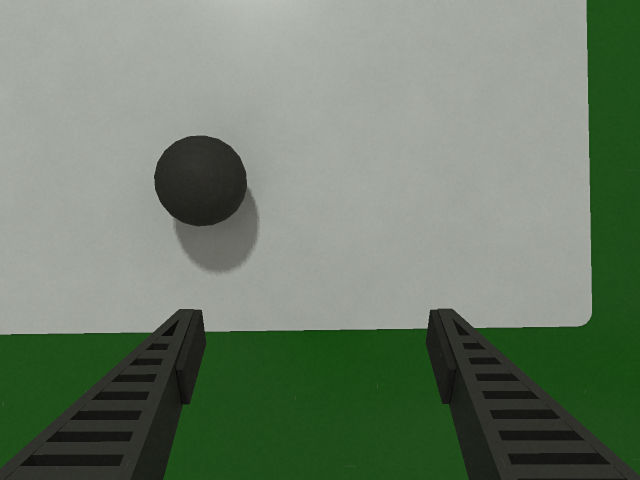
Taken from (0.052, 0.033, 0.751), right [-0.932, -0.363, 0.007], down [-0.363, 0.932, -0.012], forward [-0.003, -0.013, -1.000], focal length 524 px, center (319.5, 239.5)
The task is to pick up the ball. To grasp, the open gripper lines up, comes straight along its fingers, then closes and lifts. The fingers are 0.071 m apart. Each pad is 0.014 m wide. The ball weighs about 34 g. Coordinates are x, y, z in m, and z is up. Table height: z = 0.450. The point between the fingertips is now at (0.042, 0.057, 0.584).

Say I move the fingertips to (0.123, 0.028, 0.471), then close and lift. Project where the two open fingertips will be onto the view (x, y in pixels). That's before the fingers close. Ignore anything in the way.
(129, 187) and (262, 187)

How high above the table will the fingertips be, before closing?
0.021 m

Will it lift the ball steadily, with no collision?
Yes.

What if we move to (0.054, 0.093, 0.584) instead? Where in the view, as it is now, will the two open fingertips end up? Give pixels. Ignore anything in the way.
(128, 418) and (351, 418)

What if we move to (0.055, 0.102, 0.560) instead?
(141, 418) and (337, 417)

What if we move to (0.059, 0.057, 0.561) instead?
(176, 300) and (372, 300)

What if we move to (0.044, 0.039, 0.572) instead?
(228, 268) and (435, 268)
